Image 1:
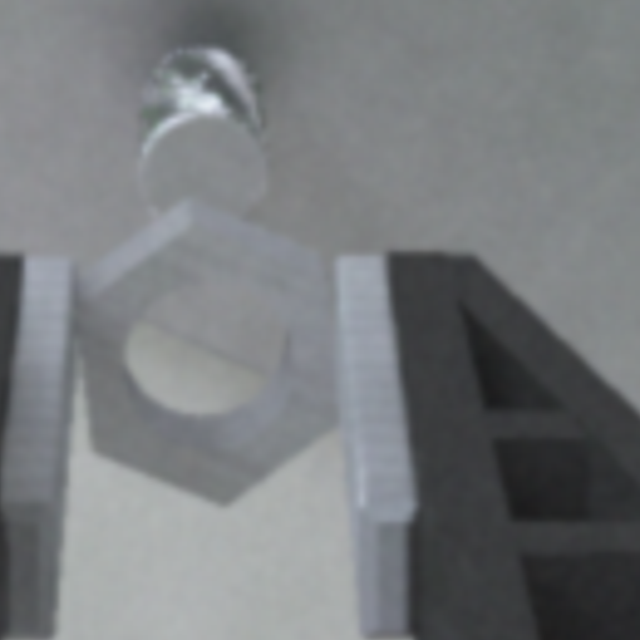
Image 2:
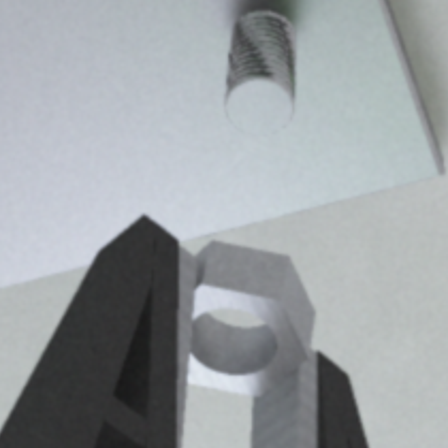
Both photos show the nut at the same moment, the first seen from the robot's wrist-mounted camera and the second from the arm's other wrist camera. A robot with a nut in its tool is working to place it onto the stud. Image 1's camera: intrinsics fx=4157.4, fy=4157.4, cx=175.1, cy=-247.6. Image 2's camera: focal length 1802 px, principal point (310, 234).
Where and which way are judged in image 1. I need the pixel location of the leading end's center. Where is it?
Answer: (203, 334)
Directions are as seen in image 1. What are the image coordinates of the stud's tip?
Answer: (202, 175)
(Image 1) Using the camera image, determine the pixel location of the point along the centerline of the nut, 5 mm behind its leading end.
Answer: (208, 365)
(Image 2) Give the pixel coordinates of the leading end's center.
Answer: (241, 294)
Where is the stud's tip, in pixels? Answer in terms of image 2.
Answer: (259, 108)
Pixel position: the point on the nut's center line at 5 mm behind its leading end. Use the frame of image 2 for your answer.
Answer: (231, 341)
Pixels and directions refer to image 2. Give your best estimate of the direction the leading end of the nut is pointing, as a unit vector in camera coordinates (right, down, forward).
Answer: [0.11, -0.64, 0.76]
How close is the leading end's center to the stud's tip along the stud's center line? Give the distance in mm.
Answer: 23.4 mm
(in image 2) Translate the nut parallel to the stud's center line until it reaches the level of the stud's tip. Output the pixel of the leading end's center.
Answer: (252, 113)
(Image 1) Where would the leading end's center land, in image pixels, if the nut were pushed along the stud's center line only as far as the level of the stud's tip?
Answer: (202, 158)
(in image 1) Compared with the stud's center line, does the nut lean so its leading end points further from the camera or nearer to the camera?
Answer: further
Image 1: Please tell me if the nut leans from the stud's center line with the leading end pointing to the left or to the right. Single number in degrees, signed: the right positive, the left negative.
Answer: -2
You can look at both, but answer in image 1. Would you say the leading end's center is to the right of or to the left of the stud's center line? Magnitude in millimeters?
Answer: 0.0 mm
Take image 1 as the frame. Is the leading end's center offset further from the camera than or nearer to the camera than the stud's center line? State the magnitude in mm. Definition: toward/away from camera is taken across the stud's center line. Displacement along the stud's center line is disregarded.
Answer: 0.8 mm nearer
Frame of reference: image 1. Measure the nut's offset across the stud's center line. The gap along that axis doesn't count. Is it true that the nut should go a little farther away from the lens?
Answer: Yes
